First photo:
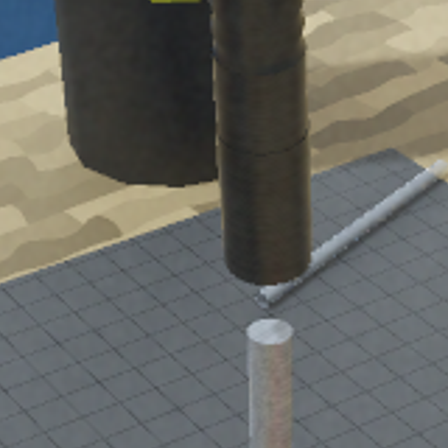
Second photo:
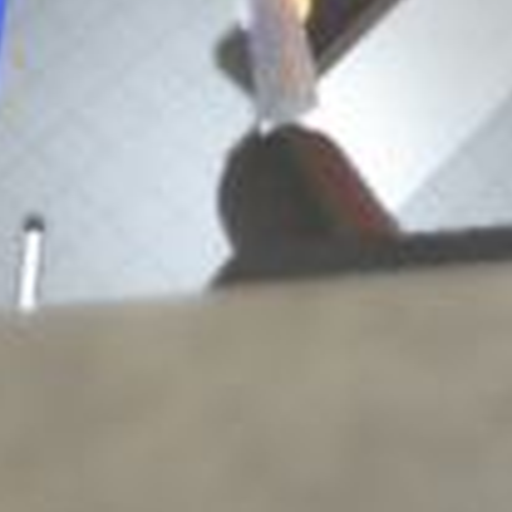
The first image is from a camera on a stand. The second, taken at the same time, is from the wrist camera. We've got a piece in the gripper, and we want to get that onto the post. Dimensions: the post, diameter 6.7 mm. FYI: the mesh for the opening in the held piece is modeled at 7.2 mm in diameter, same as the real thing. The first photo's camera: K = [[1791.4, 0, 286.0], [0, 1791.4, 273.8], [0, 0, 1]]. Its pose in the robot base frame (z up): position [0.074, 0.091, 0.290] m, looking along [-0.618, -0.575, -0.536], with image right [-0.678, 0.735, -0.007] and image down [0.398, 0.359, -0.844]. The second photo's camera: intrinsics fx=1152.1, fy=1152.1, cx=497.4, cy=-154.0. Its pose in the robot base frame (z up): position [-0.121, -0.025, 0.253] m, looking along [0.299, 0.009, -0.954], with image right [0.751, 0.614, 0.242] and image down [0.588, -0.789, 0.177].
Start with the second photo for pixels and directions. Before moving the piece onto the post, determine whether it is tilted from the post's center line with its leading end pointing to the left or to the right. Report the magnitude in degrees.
10° left
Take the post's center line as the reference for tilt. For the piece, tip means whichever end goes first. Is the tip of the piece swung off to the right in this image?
No.
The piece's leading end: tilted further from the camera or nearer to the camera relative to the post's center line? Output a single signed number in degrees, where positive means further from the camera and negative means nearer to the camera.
-2
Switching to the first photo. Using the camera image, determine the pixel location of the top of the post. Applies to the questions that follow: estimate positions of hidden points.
[269, 331]
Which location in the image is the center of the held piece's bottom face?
[268, 257]
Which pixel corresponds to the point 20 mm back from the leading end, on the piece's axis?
[263, 149]
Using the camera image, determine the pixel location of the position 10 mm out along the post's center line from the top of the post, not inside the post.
[269, 273]
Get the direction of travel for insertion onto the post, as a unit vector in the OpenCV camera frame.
[0.01, 0.84, 0.54]
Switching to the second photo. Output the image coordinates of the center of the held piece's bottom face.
[285, 188]
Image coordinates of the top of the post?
[294, 131]
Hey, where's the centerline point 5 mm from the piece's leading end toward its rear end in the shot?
[299, 213]
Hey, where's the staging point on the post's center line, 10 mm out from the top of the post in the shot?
[302, 175]
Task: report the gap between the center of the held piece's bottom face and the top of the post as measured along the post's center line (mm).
12
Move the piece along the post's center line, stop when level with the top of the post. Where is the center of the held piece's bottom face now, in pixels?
[277, 135]
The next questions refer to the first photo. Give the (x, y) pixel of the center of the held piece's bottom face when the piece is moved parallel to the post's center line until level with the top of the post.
[269, 324]
